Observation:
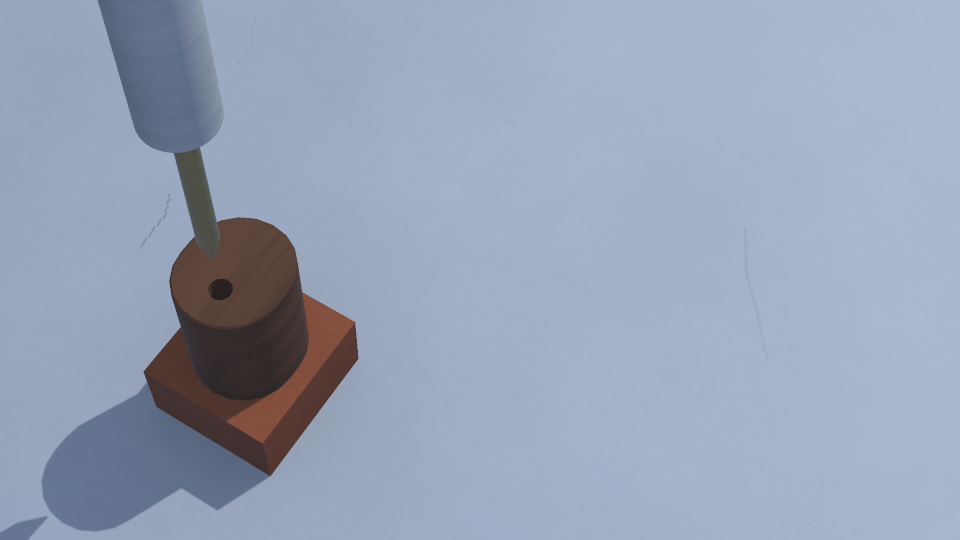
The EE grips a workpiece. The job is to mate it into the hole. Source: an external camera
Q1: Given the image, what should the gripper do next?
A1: It's lined up and straight, so push it straight in.
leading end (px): (212, 257)
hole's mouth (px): (220, 289)
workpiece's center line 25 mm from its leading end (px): (191, 168)
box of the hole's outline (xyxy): [207, 278, 232, 300]
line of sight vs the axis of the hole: 31 degrees
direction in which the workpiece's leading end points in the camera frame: [-0.03, 0.52, 0.86]
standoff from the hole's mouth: 0.0102 m
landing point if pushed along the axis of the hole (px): (220, 289)
